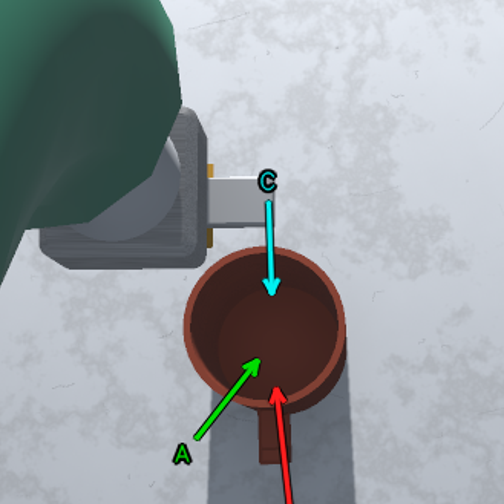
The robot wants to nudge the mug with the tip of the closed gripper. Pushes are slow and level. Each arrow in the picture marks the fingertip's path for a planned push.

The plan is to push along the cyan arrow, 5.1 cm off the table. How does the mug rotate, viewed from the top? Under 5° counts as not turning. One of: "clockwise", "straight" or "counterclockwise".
straight
